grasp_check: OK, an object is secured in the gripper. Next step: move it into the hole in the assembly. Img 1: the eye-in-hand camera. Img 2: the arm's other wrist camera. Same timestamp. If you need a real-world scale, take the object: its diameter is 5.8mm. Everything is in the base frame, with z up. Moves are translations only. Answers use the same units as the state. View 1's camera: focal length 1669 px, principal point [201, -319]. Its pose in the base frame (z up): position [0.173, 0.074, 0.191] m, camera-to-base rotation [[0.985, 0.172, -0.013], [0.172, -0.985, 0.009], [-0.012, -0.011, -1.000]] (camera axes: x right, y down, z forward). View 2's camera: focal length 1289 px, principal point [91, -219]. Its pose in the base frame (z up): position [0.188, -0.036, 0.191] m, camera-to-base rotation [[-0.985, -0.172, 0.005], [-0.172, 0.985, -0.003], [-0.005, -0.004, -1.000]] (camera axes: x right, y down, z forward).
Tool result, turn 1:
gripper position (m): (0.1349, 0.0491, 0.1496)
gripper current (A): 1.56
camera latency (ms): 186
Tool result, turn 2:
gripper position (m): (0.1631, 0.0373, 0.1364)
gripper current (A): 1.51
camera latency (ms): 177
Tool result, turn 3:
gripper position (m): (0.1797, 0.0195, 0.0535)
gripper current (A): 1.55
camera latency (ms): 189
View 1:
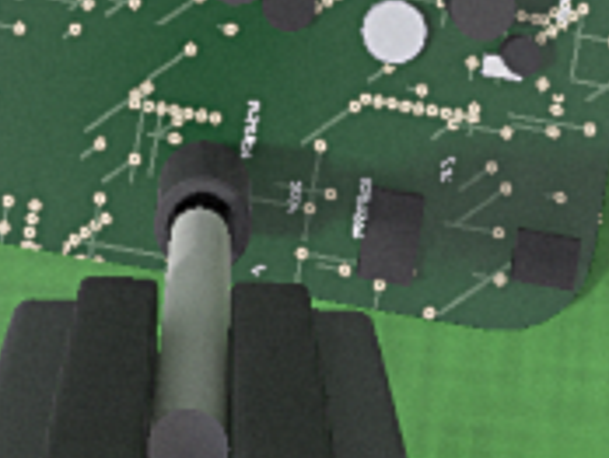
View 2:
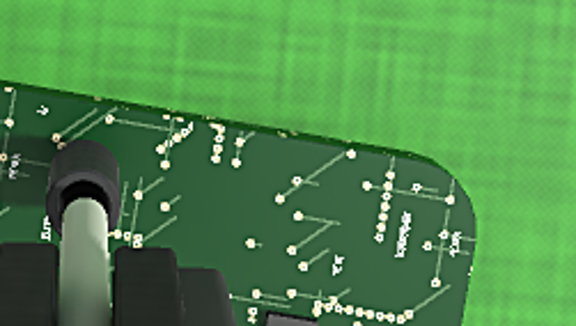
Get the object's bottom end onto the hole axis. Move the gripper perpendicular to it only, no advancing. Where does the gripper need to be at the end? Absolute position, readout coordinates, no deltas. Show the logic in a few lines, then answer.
Now at (0.1797, 0.0195, 0.0535)
Move by (0.0003, -0.0002, 0.0000)
x: 0.1797 + 0.0003 = 0.1800
y: 0.0195 - 0.0002 = 0.0193
z: 0.0535 + 0.0000 = 0.0535
Final answer: (0.1800, 0.0193, 0.0535)
